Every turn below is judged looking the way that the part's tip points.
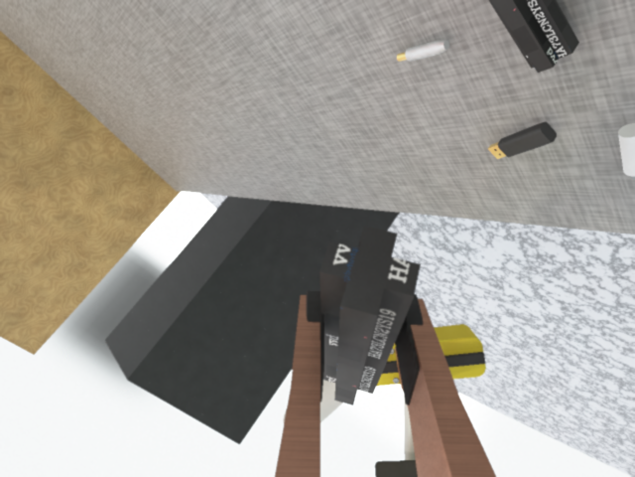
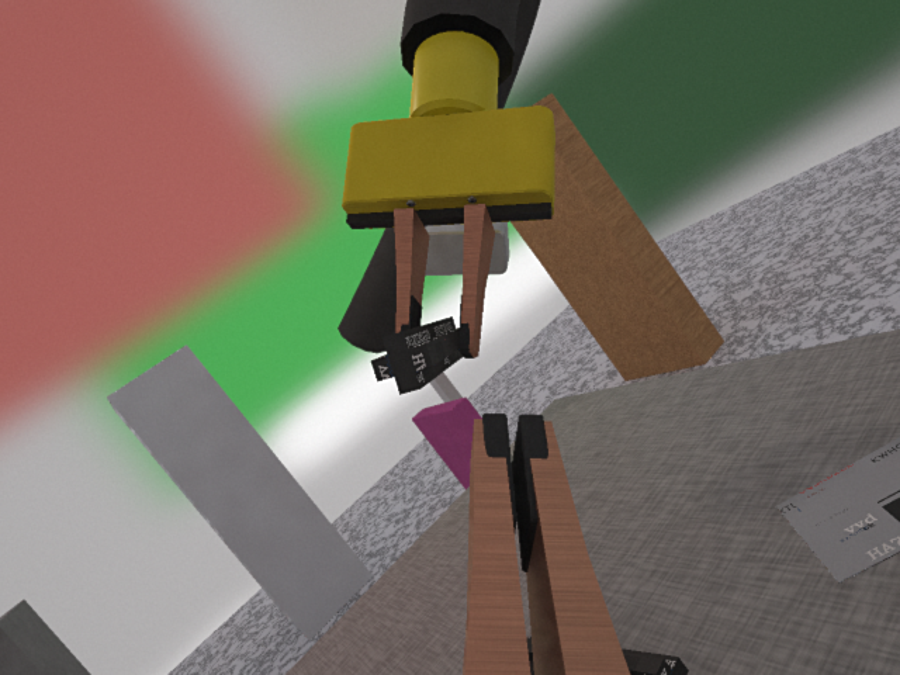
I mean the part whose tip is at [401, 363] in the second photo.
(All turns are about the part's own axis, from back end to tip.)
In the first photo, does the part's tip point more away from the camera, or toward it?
away
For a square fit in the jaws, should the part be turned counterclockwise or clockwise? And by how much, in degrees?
counterclockwise, 16°
